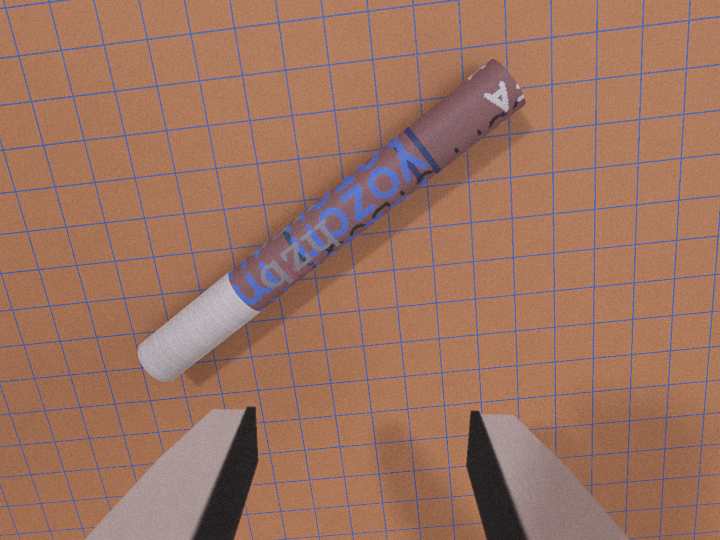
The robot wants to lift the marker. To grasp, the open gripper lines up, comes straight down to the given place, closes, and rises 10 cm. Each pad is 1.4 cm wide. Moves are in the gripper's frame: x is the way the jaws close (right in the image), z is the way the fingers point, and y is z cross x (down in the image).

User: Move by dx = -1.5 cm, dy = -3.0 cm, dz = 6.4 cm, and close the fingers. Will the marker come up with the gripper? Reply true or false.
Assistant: true

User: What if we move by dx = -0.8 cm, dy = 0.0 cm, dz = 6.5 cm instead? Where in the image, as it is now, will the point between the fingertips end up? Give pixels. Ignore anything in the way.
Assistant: (338, 321)

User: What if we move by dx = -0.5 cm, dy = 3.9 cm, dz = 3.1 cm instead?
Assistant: (345, 488)

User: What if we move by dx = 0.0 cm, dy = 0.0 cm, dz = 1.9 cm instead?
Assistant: (363, 390)

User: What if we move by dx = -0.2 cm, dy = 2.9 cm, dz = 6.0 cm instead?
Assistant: (357, 404)

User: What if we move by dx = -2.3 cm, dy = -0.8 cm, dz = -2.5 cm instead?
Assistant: (222, 482)

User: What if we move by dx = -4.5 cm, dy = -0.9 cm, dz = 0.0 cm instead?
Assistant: (149, 396)

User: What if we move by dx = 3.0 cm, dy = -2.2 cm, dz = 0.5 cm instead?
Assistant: (505, 333)
